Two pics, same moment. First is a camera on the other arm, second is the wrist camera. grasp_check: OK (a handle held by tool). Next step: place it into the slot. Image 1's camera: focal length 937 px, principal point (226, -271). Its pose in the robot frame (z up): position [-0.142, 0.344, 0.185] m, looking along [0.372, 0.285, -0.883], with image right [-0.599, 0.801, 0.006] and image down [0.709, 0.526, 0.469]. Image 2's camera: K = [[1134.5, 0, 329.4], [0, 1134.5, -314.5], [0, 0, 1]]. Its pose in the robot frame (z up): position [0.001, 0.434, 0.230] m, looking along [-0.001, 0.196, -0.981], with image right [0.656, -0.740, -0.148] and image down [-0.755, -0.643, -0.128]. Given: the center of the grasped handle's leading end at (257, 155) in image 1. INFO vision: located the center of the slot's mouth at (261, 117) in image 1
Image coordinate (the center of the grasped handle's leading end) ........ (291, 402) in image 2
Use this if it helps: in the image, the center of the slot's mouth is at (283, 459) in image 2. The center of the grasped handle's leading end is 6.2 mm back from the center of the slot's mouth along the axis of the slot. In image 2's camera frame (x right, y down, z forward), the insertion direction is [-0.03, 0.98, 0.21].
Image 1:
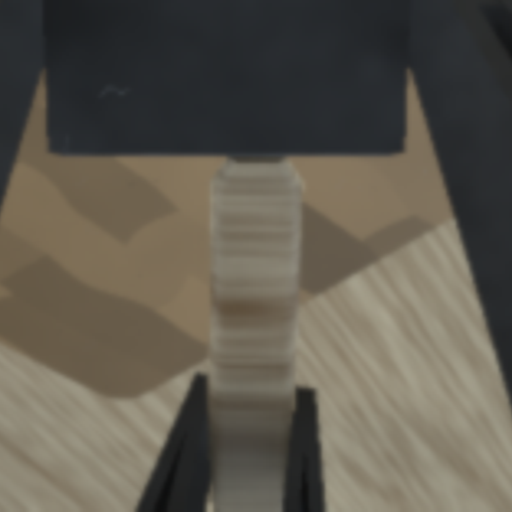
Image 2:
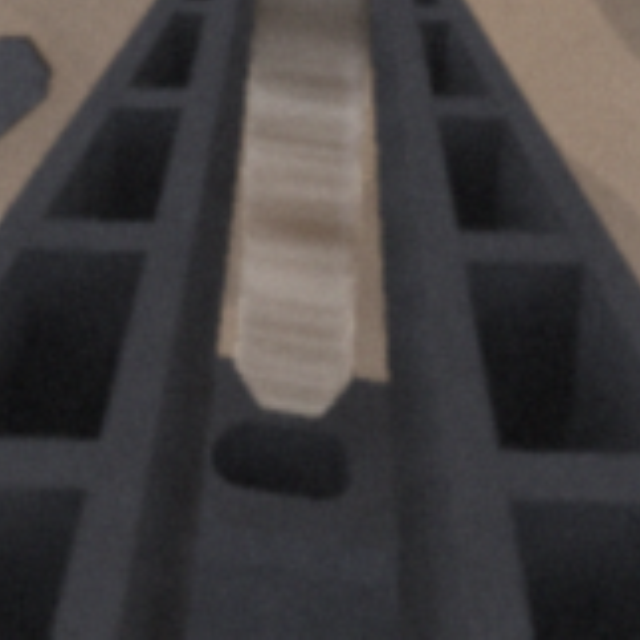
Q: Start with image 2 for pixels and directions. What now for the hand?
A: Tilt the handle's rear end 4° closer to the camera, pivoting on its leading end. Then push it straight in.
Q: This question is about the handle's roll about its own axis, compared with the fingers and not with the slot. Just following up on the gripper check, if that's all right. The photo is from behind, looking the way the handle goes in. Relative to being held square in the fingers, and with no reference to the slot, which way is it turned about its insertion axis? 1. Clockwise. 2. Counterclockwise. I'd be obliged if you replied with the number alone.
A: 1
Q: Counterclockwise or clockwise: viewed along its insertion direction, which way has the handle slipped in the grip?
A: It has slipped clockwise in the grip.
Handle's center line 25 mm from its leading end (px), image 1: (253, 314)
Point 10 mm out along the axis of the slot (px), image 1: (260, 188)
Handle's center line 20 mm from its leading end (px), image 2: (300, 229)
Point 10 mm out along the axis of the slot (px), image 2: (285, 379)
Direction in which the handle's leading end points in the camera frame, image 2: [-0.05, 0.99, 0.15]
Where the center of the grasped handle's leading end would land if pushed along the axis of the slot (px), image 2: (289, 450)
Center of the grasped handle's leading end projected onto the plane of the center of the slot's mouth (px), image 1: (257, 112)
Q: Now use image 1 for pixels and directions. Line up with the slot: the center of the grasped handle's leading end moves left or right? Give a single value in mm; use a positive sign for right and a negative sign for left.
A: 0.5
